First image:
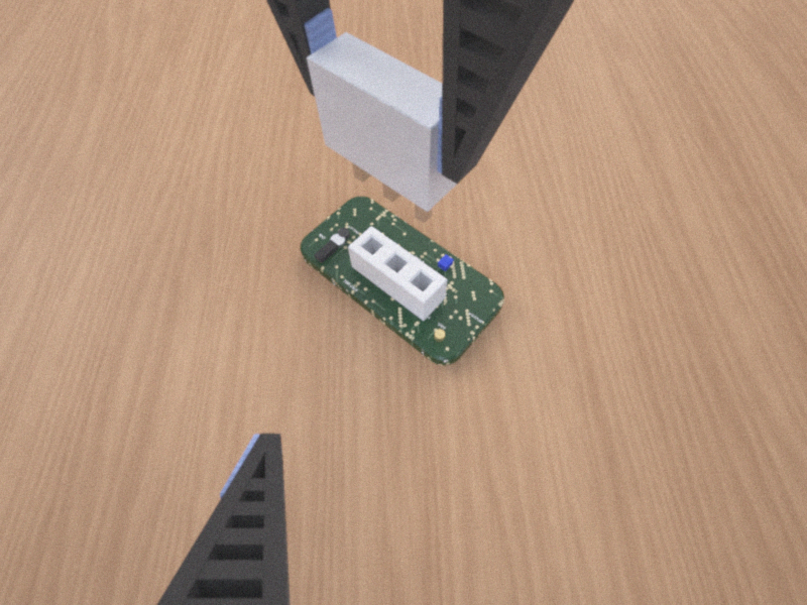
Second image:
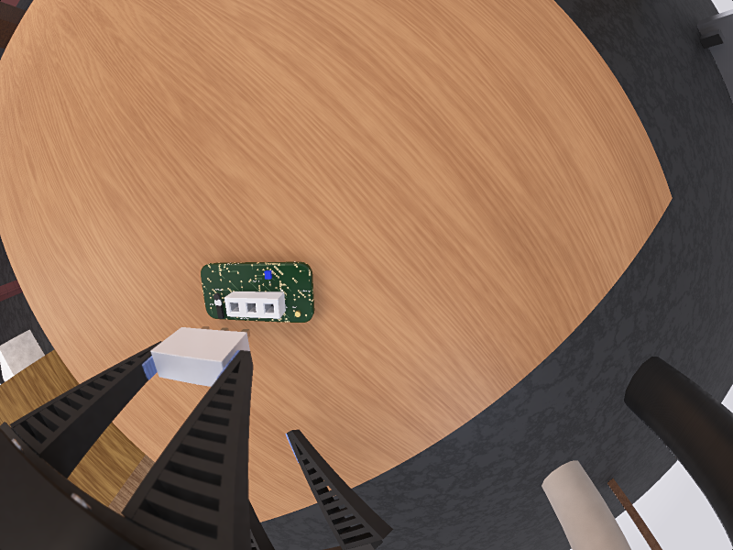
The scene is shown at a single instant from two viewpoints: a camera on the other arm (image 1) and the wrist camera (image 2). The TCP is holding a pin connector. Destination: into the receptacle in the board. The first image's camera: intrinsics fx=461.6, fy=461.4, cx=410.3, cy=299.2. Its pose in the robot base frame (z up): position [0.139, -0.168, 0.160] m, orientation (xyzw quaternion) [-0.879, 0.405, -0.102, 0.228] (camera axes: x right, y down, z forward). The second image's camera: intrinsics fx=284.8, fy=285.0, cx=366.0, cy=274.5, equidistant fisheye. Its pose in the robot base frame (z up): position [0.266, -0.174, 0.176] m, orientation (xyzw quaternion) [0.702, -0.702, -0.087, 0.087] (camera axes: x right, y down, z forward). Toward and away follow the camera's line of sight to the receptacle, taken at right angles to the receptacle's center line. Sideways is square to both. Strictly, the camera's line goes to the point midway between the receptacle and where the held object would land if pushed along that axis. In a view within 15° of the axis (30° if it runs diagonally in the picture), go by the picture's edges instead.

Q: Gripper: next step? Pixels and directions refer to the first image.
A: It's lined up and straight, so push it straight in.
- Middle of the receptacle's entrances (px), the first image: (396, 262)
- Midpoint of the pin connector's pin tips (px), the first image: (392, 195)
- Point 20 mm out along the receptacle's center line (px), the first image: (394, 228)
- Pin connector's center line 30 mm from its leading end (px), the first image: (387, 110)
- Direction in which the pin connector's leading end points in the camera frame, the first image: [0.01, 0.48, 0.87]
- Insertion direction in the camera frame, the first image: [0.01, 0.48, 0.88]
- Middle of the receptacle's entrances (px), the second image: (251, 308)
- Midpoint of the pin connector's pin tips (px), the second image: (226, 330)
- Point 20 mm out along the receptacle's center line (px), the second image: (238, 320)
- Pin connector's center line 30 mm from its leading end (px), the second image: (197, 359)
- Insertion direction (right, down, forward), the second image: [0.00, -0.24, 0.97]
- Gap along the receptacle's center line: 34.7 mm
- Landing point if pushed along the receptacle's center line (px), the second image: (250, 307)
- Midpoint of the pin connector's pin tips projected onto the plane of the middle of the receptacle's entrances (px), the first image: (396, 261)
